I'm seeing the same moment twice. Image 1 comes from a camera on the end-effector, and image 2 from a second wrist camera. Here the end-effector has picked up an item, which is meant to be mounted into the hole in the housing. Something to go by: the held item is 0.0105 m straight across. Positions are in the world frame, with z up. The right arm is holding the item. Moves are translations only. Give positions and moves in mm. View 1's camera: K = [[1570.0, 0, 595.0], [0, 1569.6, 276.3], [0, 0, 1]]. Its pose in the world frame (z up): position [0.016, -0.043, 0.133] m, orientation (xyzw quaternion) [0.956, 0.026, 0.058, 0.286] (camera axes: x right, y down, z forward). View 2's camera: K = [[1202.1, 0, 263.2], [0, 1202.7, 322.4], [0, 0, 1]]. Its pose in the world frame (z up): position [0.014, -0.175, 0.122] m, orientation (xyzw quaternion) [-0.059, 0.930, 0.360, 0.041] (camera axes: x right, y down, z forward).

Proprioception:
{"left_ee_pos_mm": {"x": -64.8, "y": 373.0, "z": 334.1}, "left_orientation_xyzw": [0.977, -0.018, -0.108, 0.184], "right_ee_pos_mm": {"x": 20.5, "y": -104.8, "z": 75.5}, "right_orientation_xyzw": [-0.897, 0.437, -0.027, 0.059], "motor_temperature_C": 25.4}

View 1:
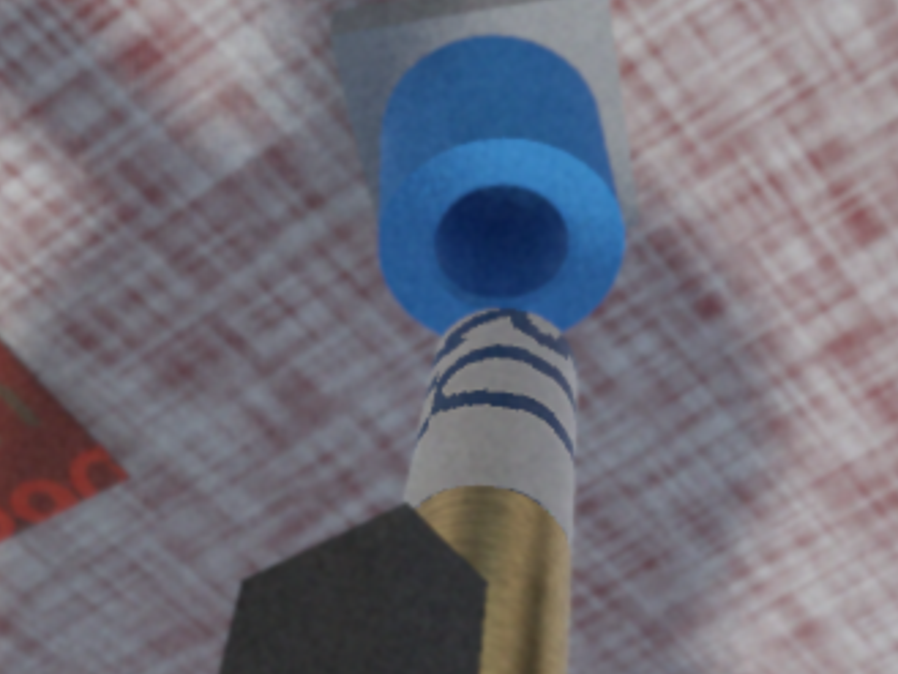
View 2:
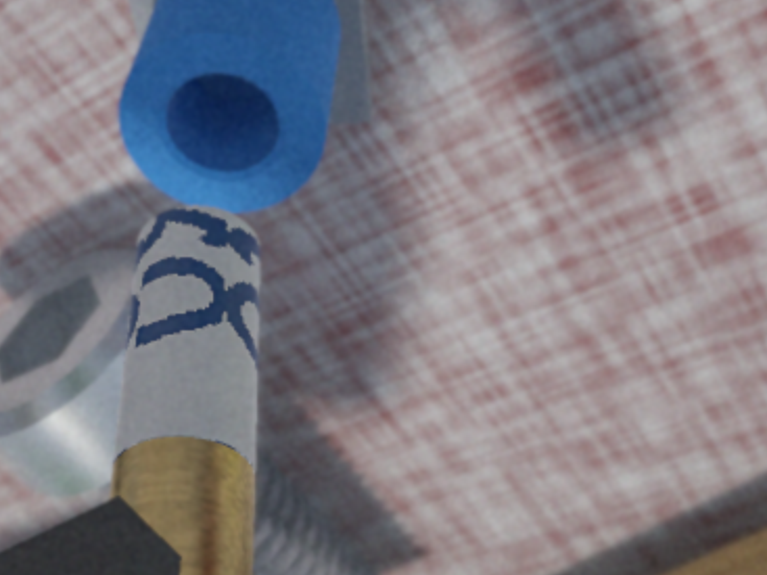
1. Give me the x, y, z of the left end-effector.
{"x": -64.8, "y": 373.0, "z": 334.1}
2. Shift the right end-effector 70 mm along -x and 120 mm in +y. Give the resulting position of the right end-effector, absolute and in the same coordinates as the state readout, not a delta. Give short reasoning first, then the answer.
Now at {"x": 20.5, "y": -104.8, "z": 75.5}
Move by {"x": -70.0, "y": 120.0, "z": 0.0}
x: 20.5 - 70.0 = -49.5
y: -104.8 + 120.0 = 15.2
z: 75.5 + 0.0 = 75.5
Answer: {"x": -49.5, "y": 15.2, "z": 75.5}
